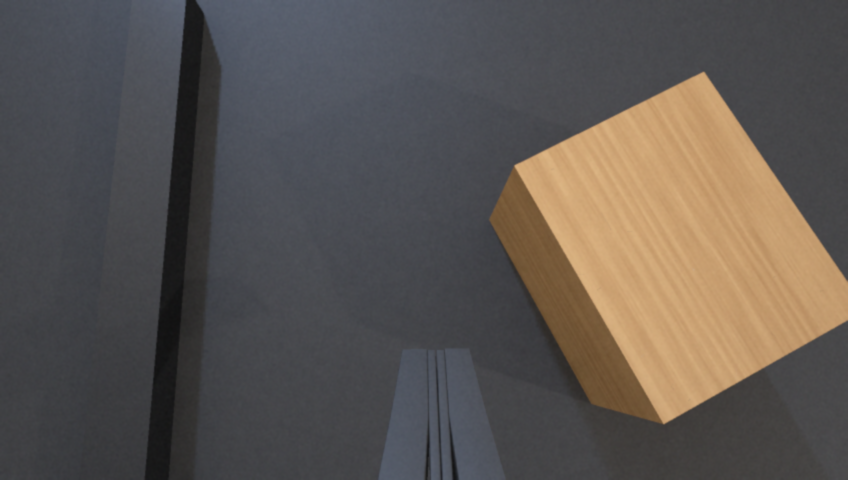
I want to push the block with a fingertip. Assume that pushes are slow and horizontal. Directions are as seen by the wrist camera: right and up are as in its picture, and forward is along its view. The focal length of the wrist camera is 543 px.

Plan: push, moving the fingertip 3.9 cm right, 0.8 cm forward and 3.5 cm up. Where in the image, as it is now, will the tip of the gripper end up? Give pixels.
[585, 220]

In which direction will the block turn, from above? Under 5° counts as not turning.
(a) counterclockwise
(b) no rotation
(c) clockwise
c

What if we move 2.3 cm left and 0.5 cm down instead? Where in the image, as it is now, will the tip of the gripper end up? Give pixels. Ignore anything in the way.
[342, 385]
